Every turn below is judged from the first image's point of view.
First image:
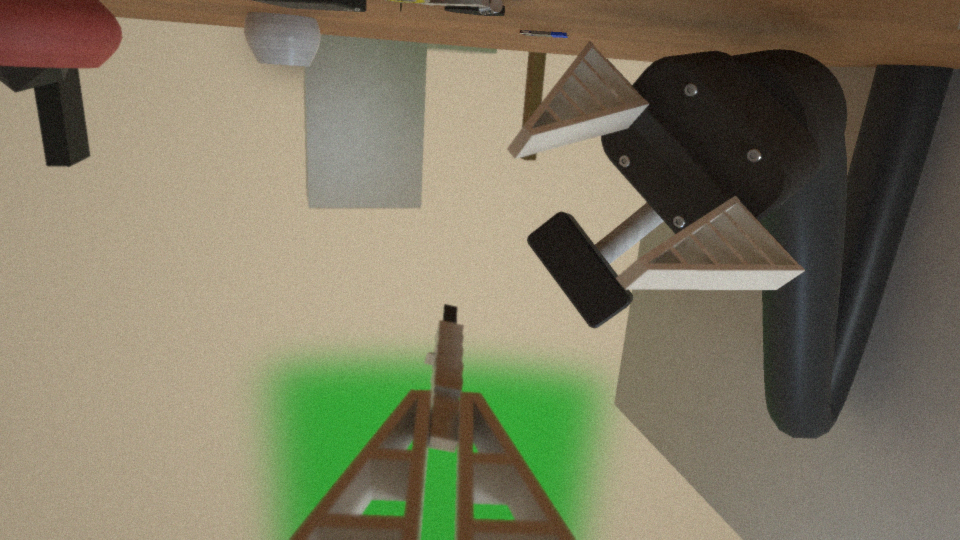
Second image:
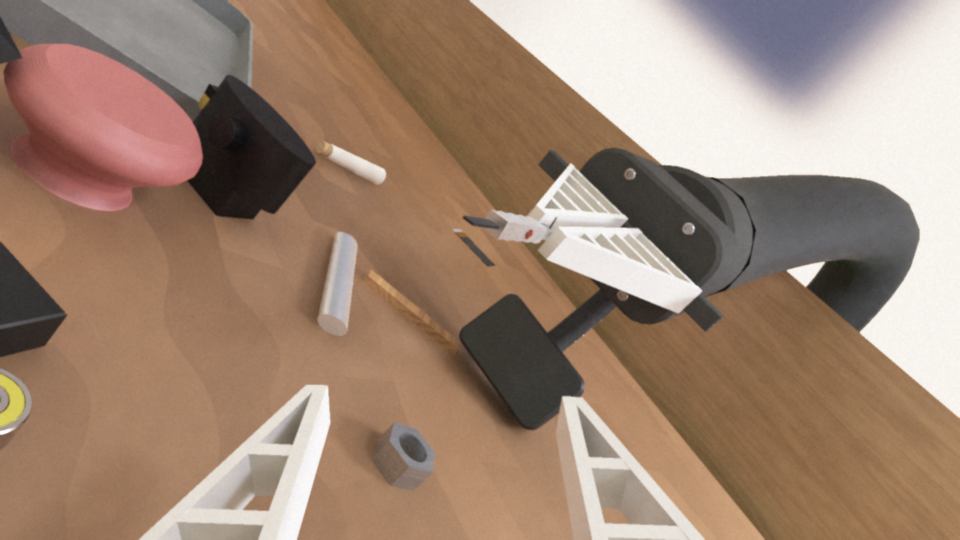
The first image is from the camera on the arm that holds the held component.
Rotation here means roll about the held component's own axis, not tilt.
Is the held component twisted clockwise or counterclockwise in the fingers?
clockwise
